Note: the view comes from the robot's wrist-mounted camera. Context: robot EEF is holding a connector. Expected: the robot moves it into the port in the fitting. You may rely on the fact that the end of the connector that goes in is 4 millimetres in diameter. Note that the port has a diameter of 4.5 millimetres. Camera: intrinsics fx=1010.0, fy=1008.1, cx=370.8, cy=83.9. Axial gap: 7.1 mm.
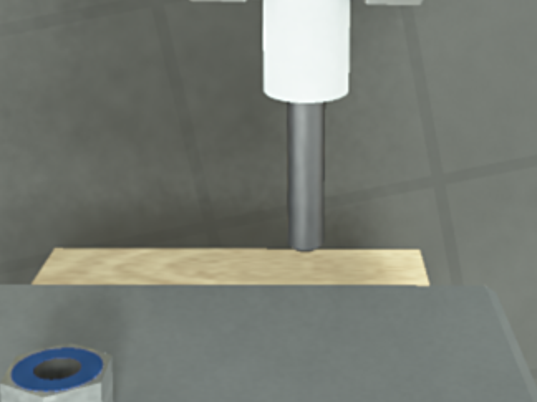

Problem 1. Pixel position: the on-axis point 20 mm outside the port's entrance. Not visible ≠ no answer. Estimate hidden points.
[49, 169]
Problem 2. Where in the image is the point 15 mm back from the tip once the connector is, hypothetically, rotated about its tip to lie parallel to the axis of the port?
[307, 113]
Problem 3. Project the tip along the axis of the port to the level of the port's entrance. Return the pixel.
[304, 306]
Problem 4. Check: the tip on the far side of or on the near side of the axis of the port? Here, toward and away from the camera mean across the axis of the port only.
far side
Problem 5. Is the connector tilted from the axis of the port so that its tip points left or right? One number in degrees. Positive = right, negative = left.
1
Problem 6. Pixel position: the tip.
[305, 246]
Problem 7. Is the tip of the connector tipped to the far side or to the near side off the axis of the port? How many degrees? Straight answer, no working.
far side, 4°
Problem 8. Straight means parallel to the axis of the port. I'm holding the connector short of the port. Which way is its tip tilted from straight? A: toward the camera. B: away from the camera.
B
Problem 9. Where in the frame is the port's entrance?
[57, 368]
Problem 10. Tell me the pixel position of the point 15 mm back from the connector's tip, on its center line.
[306, 116]
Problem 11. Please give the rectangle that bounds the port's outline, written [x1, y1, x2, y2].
[33, 357, 81, 380]
